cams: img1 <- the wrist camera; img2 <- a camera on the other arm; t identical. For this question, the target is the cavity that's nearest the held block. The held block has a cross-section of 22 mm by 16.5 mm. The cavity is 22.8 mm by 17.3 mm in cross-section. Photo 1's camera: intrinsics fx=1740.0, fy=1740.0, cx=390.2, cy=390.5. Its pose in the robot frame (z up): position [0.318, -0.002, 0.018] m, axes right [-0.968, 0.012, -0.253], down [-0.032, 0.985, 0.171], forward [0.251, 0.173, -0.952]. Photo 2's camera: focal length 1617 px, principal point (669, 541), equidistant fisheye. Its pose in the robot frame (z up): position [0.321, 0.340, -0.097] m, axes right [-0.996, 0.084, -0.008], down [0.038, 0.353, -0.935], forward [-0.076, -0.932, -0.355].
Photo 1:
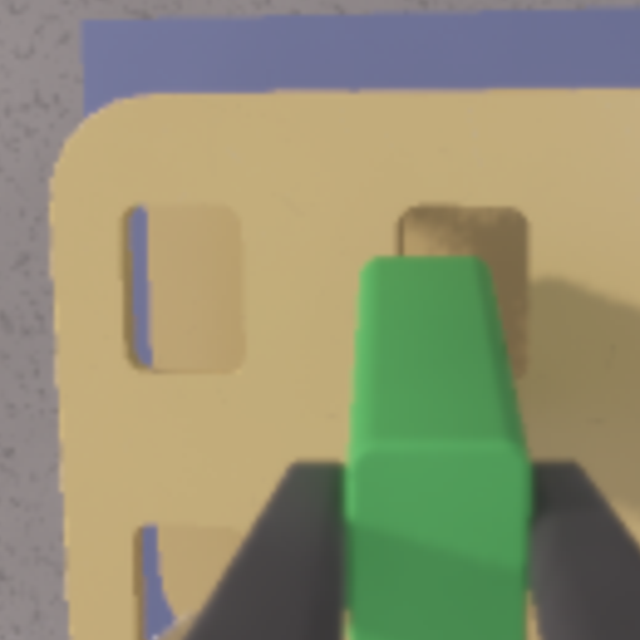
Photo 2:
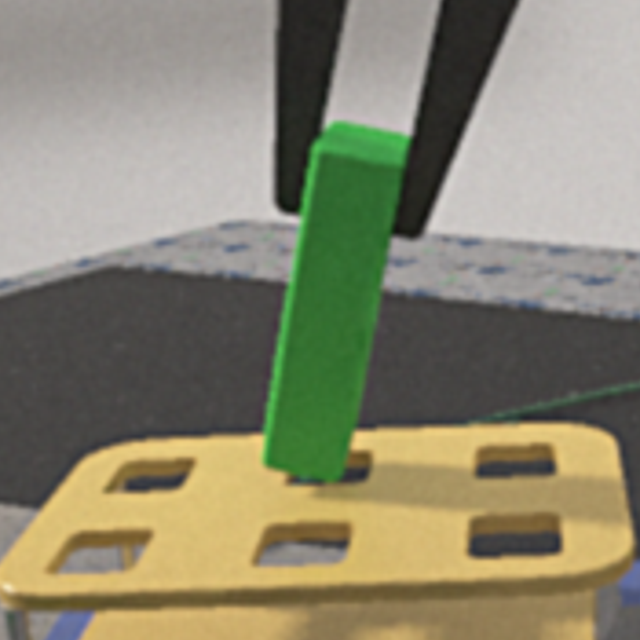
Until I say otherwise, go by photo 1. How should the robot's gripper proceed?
Swing the held block's back end 14.5° left and 8.8° up in the image, pivoting on its tip. Move the held block 3.8 mm right and 5.2 mm up in the image. Then slide it straight in.
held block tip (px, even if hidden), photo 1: (424, 339)
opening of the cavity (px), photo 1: (462, 294)
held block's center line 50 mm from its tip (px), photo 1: (434, 489)
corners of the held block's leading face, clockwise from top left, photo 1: (363, 259), (486, 259), (483, 416), (364, 416)
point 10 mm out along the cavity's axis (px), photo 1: (445, 304)
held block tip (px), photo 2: (307, 452)
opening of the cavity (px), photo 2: (330, 467)
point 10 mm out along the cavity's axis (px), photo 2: (327, 420)
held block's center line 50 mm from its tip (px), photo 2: (349, 221)
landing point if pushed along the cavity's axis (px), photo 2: (309, 476)
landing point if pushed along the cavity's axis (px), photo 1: (433, 333)
